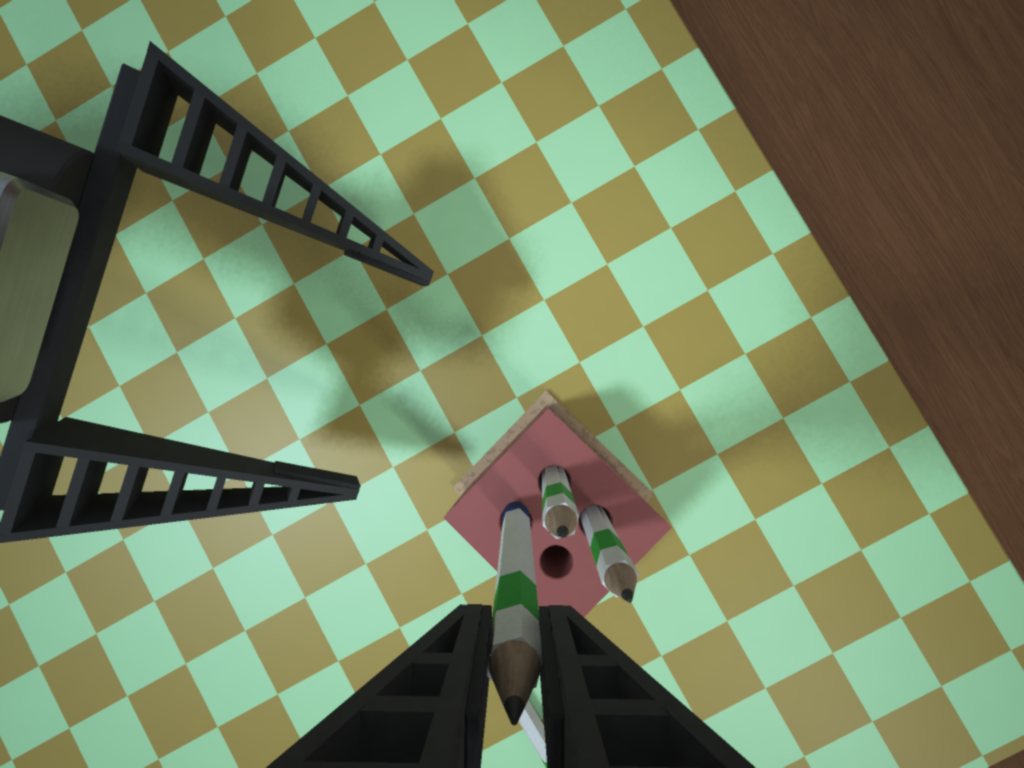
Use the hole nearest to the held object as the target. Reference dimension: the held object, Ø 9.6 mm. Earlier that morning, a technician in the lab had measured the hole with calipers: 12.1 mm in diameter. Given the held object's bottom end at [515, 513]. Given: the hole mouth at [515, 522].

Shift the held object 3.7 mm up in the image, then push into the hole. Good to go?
No. That move goes the wrong way. Swing the held object's rear end 3° left, pivoting on its leading end. Move the held object 3.7 mm down in the image. Then guide it straight in.
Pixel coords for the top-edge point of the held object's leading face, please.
[515, 503]
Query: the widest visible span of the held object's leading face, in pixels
21 px
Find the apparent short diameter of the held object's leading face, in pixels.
21 px
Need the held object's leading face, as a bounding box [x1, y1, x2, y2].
[505, 503, 526, 524]
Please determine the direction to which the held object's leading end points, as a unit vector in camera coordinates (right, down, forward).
[0.01, 0.03, 1.00]
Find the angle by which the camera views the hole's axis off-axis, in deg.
15°
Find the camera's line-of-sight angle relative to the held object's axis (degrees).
14°
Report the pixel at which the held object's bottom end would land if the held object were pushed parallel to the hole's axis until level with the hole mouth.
[516, 512]
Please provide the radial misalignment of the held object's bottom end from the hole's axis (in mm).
3.7 mm
